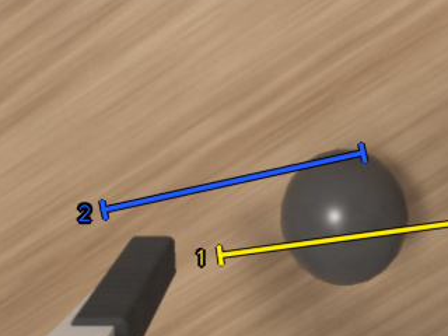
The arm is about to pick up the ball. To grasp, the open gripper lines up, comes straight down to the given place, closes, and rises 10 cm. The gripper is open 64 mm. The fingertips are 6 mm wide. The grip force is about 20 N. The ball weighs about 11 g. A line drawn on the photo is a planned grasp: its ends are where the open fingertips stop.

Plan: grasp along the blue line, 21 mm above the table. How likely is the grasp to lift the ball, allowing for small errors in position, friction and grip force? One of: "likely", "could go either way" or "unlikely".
unlikely
